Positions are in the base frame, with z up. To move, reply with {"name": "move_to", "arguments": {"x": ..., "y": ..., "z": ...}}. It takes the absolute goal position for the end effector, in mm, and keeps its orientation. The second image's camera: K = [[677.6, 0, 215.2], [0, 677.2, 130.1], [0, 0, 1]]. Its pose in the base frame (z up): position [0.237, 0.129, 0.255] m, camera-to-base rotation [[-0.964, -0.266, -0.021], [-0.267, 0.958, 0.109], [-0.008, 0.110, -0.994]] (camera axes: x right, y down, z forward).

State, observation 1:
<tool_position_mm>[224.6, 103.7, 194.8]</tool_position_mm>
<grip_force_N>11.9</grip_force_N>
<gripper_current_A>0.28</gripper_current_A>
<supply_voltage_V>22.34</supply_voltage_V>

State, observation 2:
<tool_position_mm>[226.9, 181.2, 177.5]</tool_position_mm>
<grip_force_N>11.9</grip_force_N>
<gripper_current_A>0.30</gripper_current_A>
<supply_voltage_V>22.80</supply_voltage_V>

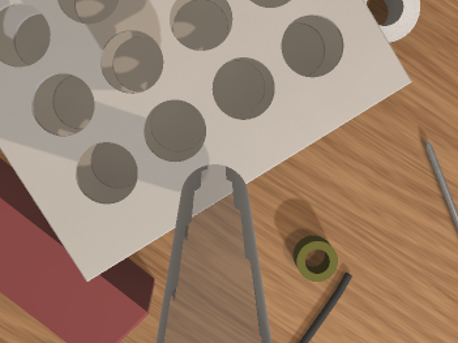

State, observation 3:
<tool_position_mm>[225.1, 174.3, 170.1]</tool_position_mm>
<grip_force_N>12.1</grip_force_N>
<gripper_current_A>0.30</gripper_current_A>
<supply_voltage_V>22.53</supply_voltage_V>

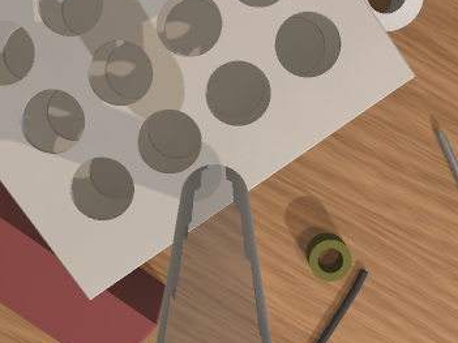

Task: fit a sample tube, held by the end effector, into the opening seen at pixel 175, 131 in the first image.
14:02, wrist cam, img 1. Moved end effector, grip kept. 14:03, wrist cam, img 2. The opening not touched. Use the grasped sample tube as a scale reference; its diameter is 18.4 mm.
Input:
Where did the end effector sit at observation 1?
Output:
[224.6, 103.7, 194.8]
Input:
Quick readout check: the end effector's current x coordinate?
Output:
225.1 mm
